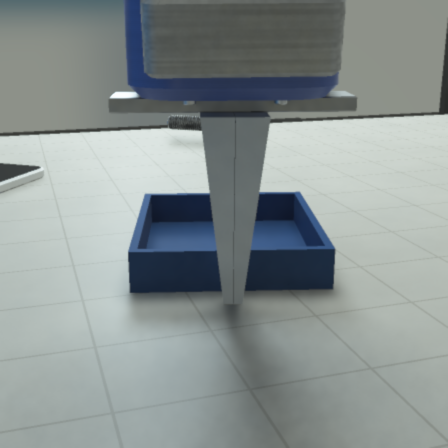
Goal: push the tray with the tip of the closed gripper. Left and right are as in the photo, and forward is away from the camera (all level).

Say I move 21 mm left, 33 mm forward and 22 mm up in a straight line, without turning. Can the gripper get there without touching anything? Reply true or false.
false
